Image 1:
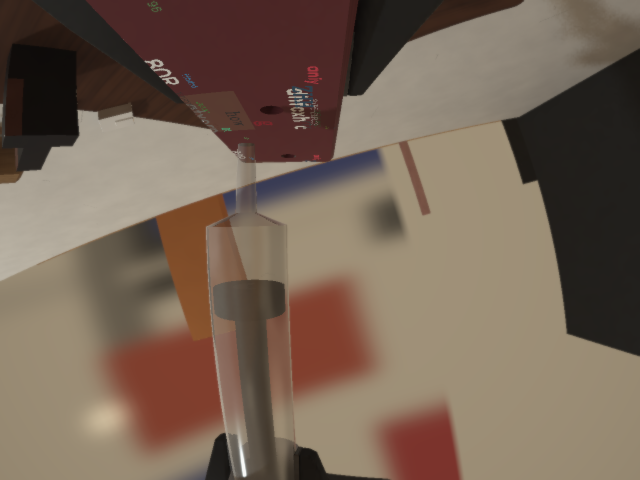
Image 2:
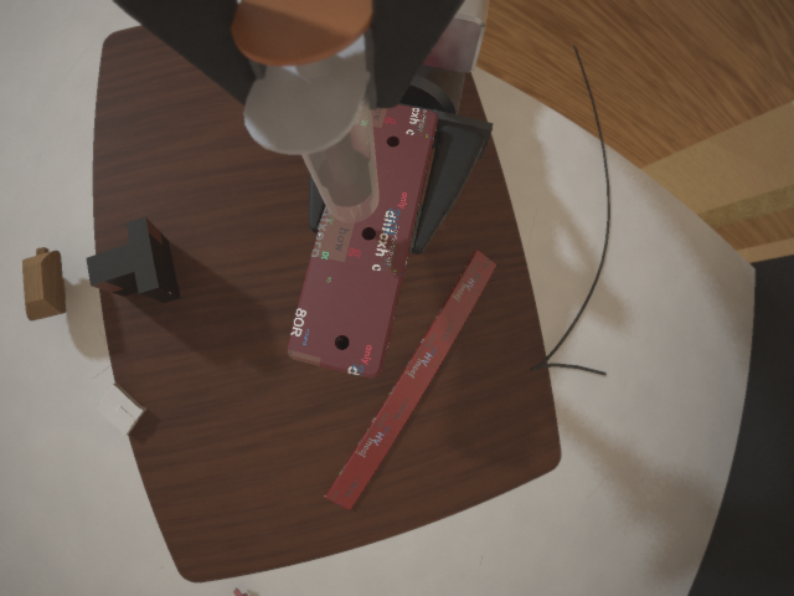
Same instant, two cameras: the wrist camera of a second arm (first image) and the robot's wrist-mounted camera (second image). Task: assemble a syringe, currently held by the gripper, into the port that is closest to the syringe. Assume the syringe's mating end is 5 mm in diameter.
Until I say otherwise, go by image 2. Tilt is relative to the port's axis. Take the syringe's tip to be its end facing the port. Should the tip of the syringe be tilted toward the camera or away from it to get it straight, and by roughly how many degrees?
Toward the camera, 4°
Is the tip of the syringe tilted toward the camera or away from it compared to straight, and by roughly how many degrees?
Away from the camera, 4°
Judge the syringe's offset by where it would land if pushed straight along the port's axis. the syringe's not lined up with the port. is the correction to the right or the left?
to the right
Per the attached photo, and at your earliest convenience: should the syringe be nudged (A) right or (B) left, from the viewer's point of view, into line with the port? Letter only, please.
A
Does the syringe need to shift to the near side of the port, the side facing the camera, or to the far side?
near
